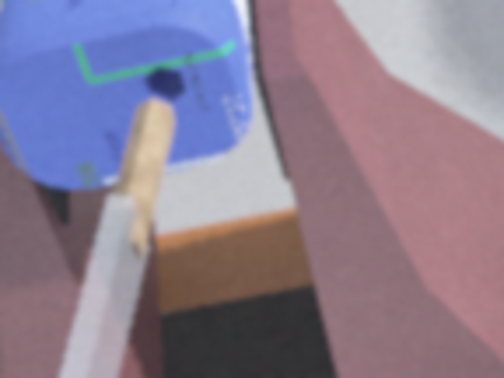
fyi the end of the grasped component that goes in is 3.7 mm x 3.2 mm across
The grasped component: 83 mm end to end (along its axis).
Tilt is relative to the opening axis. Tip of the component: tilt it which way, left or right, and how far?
10° to the left

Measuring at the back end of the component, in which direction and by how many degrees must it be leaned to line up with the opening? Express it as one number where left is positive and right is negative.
-10°

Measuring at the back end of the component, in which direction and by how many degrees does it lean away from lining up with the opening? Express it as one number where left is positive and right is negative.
+10°

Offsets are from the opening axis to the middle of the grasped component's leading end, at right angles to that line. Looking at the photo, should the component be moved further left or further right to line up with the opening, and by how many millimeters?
Further right, 0.7 mm

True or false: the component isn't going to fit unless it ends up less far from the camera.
False

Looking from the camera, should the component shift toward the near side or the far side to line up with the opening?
Far side

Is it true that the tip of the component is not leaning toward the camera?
No

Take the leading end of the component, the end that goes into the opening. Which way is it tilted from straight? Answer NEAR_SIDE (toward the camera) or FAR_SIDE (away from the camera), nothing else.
NEAR_SIDE
